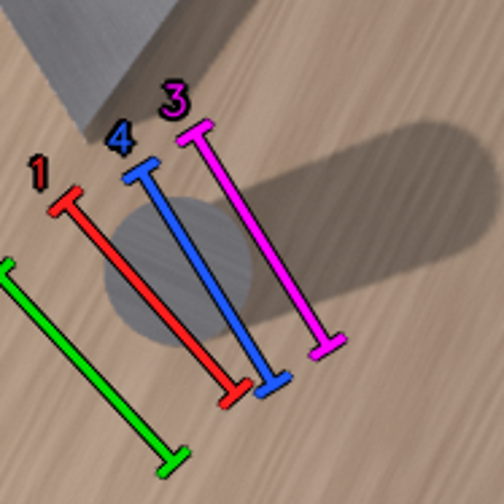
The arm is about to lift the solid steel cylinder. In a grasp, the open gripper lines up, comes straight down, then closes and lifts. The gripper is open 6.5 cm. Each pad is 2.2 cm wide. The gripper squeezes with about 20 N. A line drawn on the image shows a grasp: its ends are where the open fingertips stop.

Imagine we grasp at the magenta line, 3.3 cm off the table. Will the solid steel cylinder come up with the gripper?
No.
